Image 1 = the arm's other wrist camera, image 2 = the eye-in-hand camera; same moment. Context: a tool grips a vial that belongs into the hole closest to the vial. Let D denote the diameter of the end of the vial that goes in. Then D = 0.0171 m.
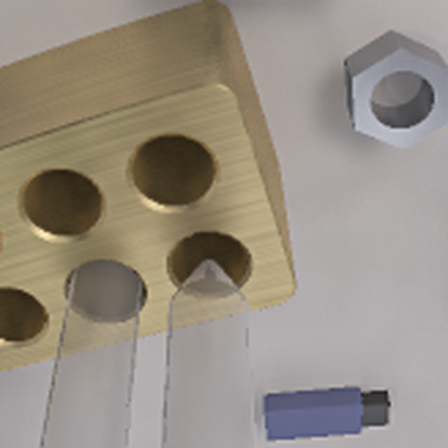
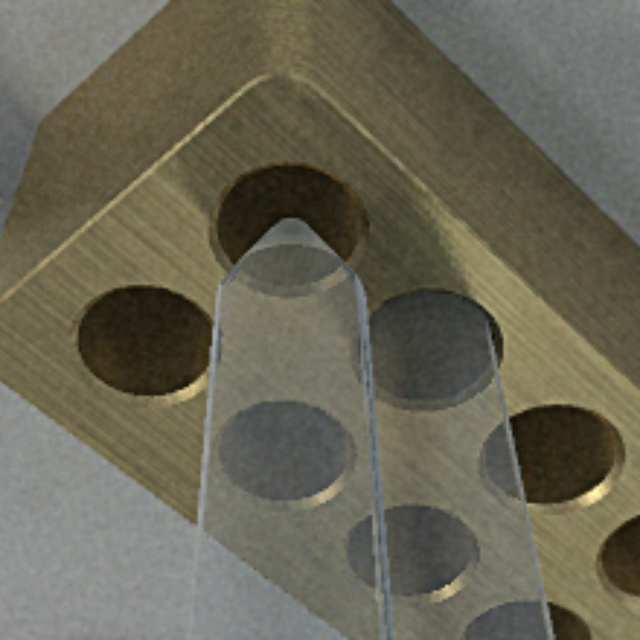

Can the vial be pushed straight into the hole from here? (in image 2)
Yes. It's lined up and straight, so guide it straight in.
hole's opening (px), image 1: (209, 266)
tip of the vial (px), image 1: (208, 267)
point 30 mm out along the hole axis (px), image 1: (209, 356)
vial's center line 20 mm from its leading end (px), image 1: (208, 325)
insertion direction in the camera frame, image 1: [0.00, -0.72, 0.69]
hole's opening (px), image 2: (288, 231)
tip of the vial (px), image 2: (290, 232)
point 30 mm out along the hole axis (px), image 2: (288, 391)
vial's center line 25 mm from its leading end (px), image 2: (290, 361)
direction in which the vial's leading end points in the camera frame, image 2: [0.00, -0.48, 0.88]
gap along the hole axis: 0 mm
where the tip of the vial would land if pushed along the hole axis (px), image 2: (290, 231)
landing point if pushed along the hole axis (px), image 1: (208, 267)
